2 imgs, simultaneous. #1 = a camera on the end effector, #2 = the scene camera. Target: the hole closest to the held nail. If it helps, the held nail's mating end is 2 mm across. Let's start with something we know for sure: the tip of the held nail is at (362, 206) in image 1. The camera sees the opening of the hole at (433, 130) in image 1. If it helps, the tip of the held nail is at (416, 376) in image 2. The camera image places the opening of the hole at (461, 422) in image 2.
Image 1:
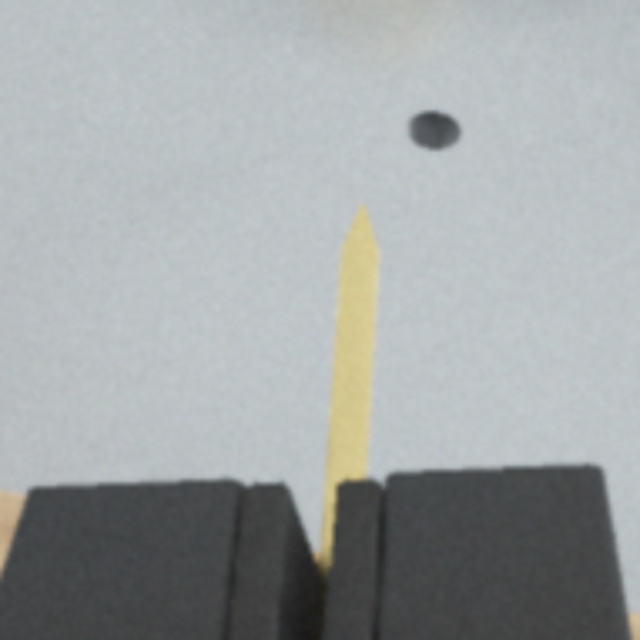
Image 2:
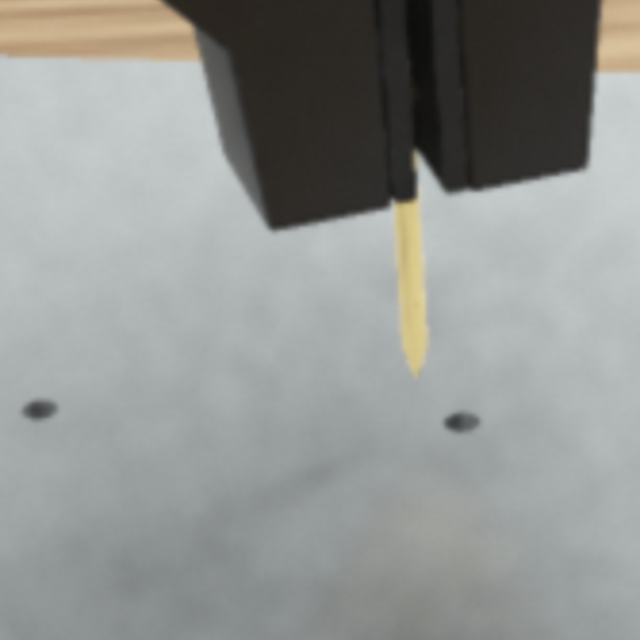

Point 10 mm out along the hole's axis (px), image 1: (426, 281)
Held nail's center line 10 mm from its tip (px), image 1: (352, 370)
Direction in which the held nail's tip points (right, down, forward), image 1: [-0.03, -0.89, 0.45]
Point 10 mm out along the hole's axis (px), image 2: (455, 314)
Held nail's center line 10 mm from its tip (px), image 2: (410, 269)
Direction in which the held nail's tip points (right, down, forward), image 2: [-0.02, 0.85, 0.53]
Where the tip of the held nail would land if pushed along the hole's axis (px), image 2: (420, 430)
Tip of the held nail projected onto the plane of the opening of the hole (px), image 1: (368, 132)

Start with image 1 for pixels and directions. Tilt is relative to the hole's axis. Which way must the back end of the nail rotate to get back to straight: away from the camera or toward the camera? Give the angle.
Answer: Toward the camera, 2°

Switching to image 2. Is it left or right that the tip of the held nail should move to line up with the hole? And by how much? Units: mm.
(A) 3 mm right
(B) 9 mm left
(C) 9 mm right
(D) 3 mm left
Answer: A
